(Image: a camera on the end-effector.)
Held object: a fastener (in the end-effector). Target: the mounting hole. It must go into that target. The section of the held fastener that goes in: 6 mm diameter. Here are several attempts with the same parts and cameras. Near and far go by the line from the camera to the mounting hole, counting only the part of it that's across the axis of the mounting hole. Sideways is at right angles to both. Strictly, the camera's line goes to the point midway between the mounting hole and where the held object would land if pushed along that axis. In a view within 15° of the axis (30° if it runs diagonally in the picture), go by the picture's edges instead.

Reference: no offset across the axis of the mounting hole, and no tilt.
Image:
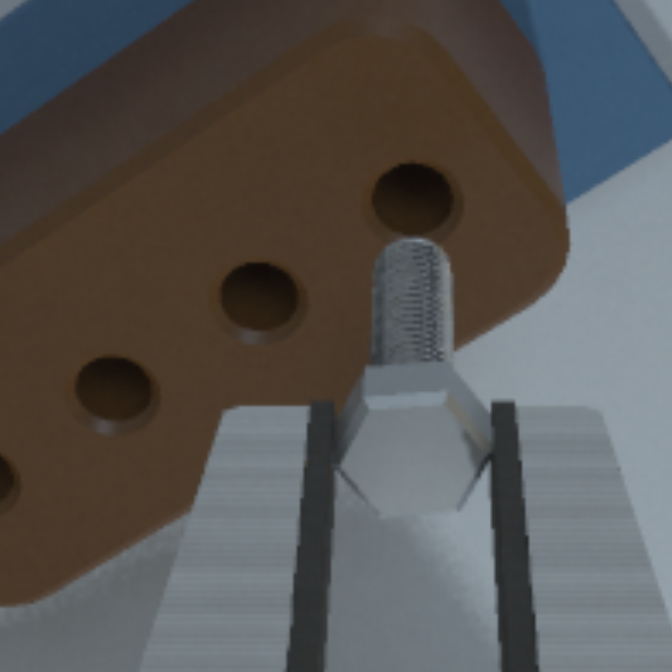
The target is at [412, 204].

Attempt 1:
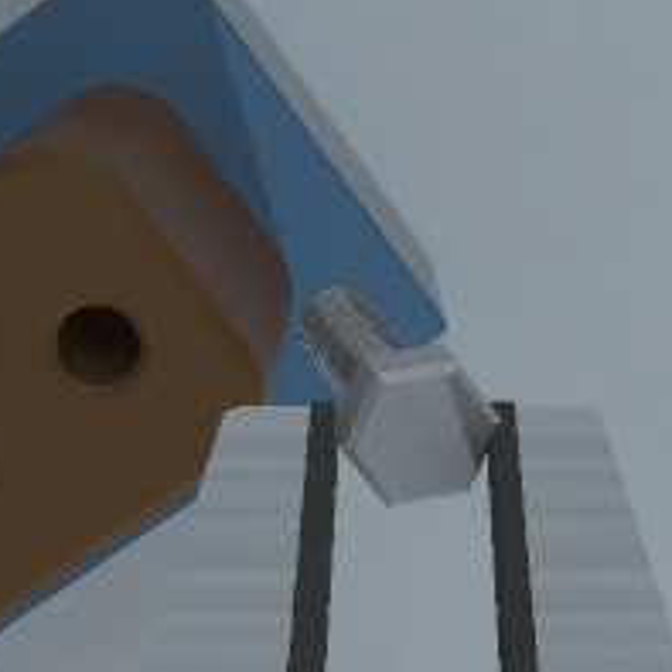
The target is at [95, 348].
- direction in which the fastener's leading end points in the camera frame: [-0.26, -0.27, 0.93]
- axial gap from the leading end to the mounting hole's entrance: 1.9 mm

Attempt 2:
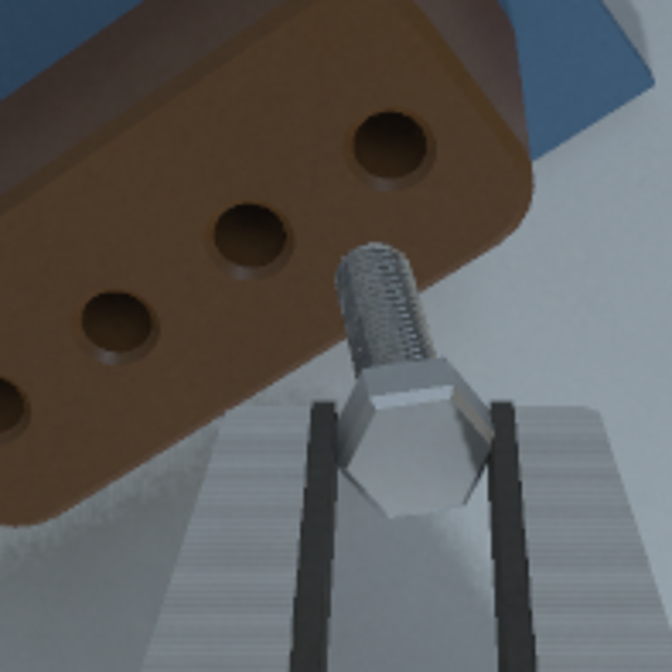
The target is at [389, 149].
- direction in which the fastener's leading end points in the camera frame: [-0.13, -0.46, 0.88]
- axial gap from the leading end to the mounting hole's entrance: 27.0 mm
